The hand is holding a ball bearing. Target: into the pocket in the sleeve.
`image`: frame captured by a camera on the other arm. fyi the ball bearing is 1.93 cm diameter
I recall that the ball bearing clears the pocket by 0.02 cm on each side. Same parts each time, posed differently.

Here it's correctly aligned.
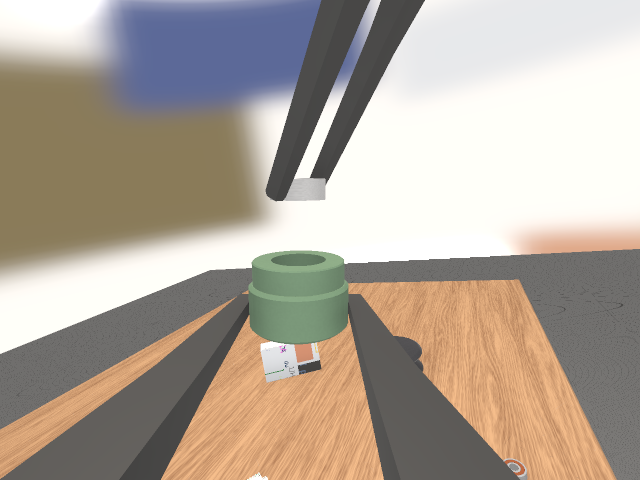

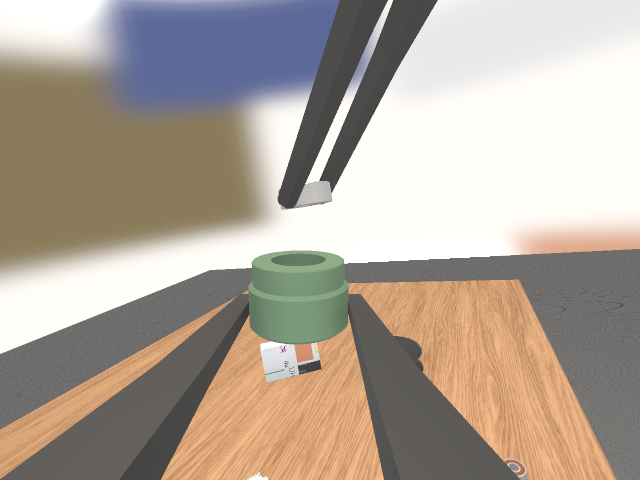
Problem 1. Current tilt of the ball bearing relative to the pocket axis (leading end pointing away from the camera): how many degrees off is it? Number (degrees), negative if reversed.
-7

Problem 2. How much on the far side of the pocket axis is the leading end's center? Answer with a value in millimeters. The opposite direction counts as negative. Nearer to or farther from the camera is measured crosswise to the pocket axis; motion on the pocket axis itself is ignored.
+6

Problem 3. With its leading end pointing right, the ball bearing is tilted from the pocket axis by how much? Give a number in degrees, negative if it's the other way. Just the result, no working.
+9

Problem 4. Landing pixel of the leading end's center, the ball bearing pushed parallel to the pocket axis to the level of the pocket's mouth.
x=307, y=255

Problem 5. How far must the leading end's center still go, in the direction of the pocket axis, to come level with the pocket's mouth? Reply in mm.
19 mm

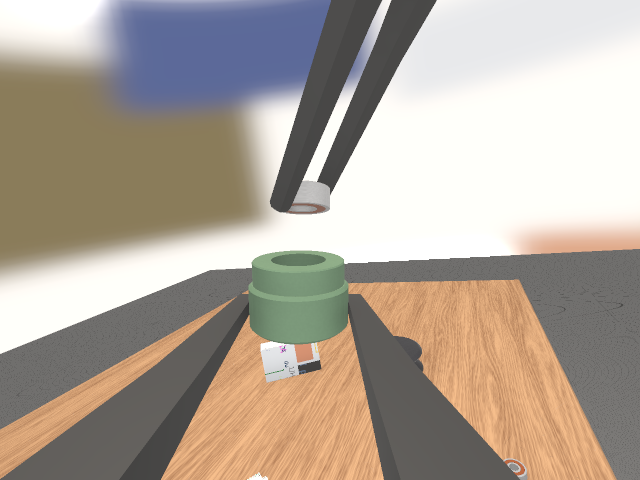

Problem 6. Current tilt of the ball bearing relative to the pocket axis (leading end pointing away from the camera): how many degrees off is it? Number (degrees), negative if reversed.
-17

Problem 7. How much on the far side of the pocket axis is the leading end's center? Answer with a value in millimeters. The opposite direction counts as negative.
-3

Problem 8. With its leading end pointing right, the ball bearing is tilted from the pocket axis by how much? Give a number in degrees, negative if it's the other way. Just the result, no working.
-1

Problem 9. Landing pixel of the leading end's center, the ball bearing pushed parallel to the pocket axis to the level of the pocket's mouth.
x=302, y=261

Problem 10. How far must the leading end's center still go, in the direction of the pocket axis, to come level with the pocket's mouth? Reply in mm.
18 mm

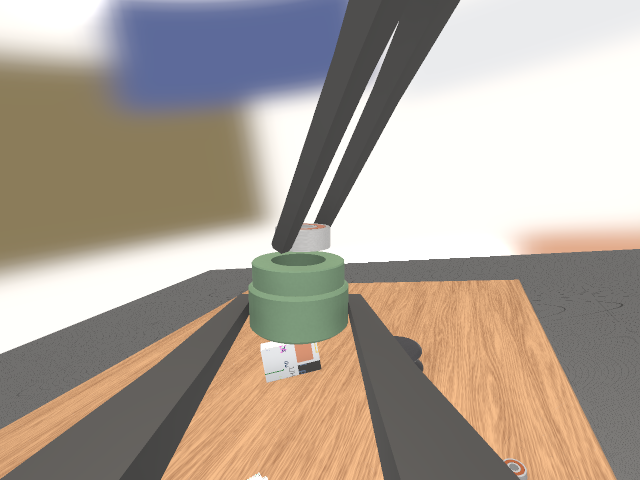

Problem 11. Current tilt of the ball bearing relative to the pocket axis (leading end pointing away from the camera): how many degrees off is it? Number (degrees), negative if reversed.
0

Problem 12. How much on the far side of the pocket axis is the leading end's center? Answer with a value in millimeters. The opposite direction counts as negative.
-2

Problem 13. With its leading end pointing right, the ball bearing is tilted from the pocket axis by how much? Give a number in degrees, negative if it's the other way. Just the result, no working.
0

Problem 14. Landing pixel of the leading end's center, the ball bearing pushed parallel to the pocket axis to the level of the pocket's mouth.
x=303, y=260

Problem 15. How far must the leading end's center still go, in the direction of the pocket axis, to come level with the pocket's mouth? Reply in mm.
5 mm

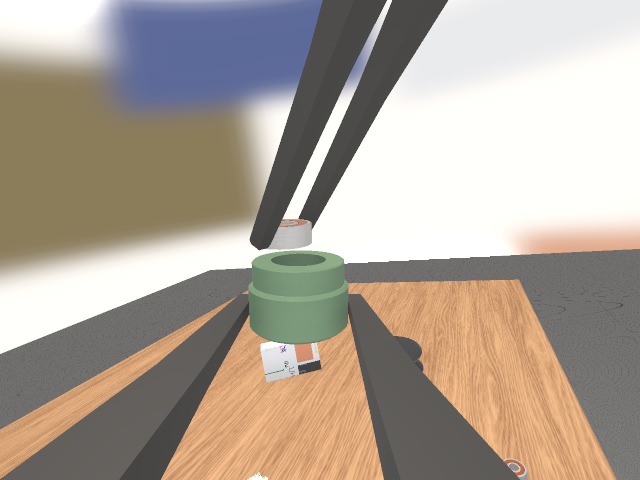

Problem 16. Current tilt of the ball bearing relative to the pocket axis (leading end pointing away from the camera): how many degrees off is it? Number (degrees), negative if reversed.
+2

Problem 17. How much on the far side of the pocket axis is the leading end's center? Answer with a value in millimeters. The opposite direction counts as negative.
-2

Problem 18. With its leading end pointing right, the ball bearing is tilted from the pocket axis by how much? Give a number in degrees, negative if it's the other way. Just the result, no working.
+1

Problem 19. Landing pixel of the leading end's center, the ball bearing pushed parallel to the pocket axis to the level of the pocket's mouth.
x=284, y=260

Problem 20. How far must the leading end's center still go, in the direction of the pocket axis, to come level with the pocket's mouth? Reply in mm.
6 mm

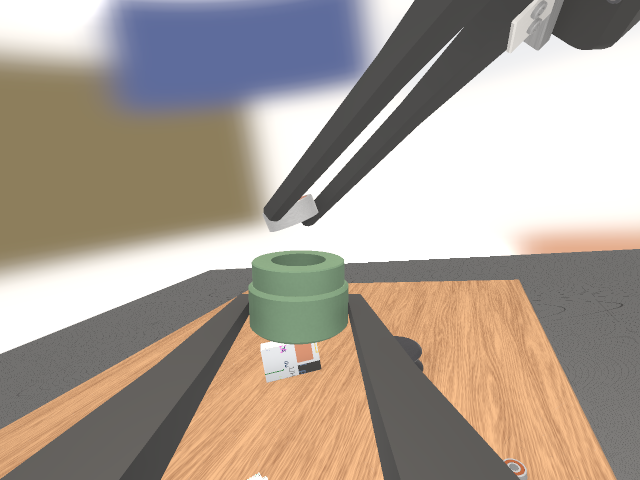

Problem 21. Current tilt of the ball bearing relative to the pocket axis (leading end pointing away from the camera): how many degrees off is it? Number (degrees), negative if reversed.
+1

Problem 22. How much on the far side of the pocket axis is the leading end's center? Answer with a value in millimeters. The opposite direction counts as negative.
+5

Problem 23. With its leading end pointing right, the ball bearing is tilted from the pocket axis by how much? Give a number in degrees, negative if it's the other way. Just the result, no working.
+21

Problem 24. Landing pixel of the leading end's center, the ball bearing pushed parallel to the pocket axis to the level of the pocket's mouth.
x=294, y=256

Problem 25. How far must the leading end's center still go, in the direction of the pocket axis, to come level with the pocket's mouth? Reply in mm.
13 mm

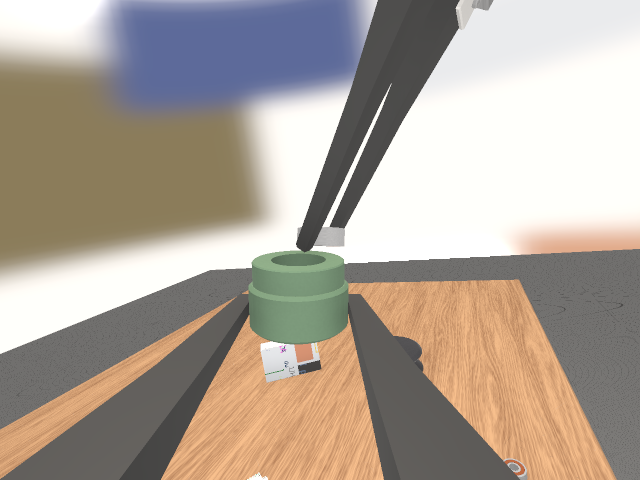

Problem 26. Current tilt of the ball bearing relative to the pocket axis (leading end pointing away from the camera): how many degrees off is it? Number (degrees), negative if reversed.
-11

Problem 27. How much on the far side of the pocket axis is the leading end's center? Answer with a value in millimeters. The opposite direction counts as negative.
+15

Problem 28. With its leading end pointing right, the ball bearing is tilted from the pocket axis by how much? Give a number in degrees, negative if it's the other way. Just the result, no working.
-2

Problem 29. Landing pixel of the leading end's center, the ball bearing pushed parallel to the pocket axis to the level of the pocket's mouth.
x=320, y=250

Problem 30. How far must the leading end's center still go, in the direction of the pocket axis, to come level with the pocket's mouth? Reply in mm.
2 mm

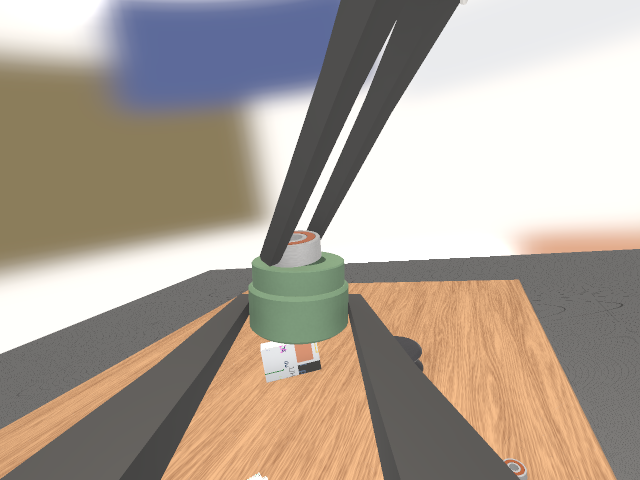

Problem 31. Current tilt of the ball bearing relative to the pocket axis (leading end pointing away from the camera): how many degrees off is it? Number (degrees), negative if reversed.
+7

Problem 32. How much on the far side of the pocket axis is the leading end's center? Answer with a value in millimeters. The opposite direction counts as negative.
-3

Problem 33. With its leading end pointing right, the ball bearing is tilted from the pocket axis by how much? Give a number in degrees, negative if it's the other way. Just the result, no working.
+5

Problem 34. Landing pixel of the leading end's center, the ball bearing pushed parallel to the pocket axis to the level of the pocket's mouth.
x=294, y=261

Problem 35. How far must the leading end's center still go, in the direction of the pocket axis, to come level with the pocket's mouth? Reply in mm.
2 mm
